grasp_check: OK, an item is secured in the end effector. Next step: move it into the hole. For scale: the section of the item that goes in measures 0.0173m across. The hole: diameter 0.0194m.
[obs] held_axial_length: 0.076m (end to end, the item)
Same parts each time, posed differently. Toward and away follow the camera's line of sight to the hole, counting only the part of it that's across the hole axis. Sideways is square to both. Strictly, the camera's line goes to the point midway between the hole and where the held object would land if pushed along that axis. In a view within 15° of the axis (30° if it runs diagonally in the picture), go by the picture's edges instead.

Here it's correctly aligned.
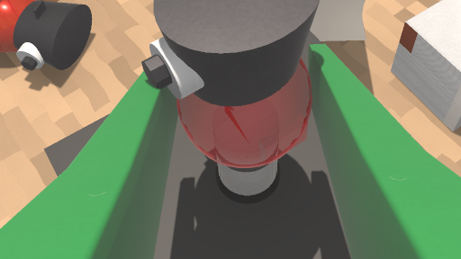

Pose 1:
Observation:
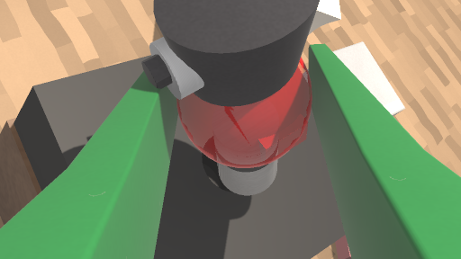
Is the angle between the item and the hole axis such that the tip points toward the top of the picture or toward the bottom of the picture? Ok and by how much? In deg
22 degrees down
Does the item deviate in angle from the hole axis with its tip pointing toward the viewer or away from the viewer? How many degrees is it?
22 degrees away
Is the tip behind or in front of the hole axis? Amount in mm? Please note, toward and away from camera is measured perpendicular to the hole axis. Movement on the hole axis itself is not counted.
4 mm in front

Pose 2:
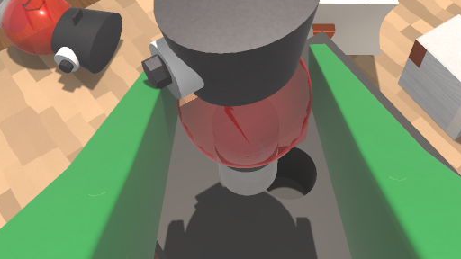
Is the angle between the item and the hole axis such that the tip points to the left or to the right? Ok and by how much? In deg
3 degrees right
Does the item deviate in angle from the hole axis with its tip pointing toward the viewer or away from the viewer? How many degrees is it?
1 degree away
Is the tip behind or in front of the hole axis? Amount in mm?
12 mm in front
